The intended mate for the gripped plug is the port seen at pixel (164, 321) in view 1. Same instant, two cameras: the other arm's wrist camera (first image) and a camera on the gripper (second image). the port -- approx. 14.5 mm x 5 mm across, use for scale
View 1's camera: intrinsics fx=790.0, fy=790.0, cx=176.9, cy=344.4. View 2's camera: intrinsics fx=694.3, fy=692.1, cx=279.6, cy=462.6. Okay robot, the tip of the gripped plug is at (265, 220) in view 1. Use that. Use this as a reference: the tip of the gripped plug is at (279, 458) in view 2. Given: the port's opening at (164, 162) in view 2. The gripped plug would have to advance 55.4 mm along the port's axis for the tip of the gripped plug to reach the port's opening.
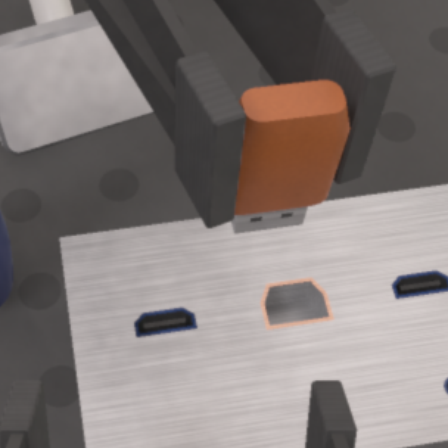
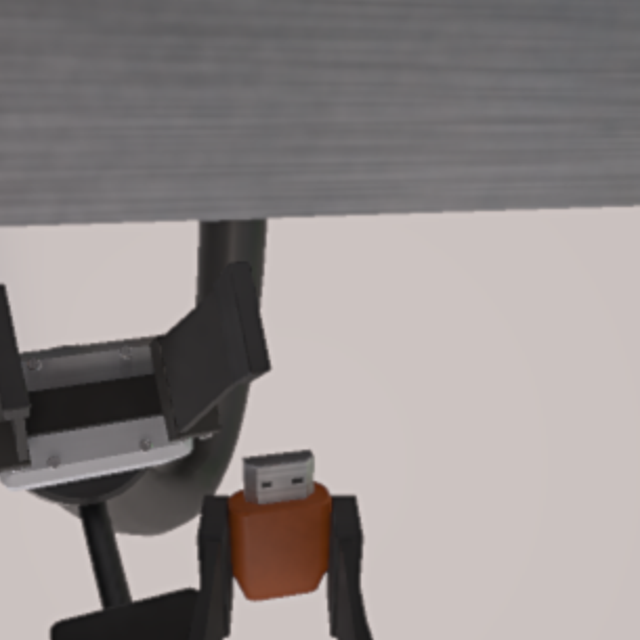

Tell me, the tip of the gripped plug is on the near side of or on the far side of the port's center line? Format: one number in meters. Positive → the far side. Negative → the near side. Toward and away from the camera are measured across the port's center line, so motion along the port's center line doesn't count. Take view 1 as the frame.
-0.003
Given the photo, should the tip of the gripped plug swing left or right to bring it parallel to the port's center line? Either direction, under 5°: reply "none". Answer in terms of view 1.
none
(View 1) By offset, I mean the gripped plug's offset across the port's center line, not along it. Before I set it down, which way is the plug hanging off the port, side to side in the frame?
Right
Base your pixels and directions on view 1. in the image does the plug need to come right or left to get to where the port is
left
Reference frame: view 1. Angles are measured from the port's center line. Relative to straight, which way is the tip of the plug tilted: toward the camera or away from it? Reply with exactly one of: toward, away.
toward
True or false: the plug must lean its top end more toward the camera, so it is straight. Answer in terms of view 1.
True
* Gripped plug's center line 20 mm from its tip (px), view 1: (281, 154)
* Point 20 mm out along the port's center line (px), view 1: (164, 285)
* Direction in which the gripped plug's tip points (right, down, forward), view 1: [-0.04, 0.44, 0.90]
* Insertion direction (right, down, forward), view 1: [-0.01, 0.42, 0.91]
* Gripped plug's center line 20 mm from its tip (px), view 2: (280, 538)
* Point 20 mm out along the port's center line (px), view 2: (173, 304)
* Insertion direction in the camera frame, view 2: [0.03, -0.83, -0.55]
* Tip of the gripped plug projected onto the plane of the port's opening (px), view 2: (289, 150)
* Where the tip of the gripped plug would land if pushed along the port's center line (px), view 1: (242, 338)
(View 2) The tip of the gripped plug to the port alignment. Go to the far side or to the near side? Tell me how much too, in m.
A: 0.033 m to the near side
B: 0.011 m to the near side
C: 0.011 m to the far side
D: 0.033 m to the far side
B
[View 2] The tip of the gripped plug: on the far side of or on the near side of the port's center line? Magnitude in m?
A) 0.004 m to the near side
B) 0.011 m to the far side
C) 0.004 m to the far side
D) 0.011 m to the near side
B
